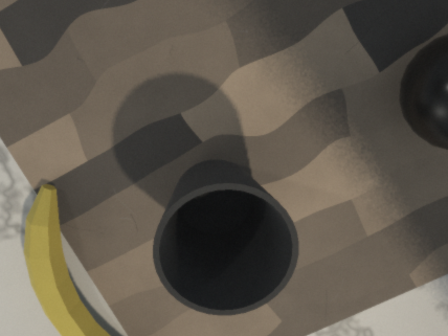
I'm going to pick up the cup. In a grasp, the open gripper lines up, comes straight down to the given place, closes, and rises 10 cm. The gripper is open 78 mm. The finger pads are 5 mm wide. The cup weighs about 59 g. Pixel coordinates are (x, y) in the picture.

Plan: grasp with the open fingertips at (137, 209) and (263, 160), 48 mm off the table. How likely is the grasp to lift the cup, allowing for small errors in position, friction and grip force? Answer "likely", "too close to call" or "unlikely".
unlikely
